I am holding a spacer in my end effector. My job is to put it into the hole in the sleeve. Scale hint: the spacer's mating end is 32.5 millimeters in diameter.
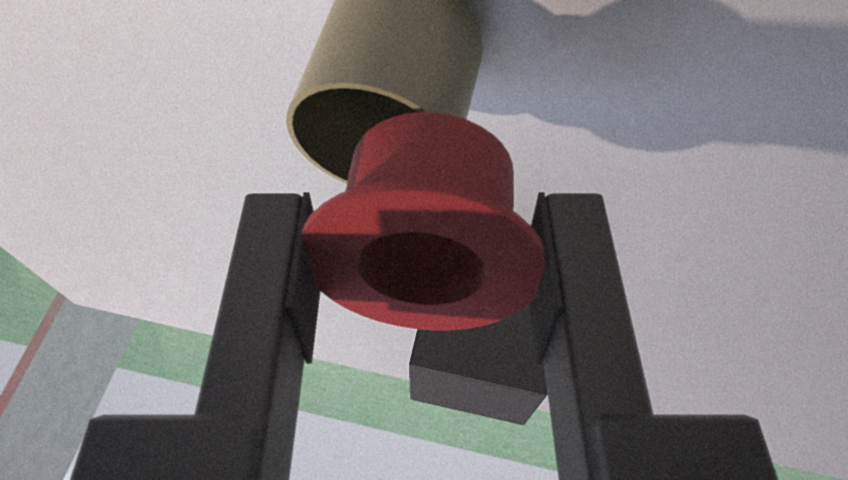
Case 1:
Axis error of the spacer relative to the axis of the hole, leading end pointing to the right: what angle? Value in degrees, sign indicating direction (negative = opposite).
-5

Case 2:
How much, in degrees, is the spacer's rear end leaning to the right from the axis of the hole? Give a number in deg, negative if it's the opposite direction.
5

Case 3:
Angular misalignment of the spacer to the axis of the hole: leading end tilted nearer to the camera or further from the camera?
further

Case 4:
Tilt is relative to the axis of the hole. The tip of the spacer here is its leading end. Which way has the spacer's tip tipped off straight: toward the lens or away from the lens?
Away from the lens, by 9°.

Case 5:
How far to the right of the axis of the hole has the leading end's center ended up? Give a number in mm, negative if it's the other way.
13.6

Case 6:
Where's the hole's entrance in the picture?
(370, 145)

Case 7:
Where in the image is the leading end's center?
(432, 173)

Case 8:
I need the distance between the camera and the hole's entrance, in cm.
12.5 cm

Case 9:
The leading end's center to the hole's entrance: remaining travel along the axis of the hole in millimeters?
3.1 mm

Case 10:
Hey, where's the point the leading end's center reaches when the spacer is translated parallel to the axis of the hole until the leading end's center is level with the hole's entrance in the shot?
(435, 161)
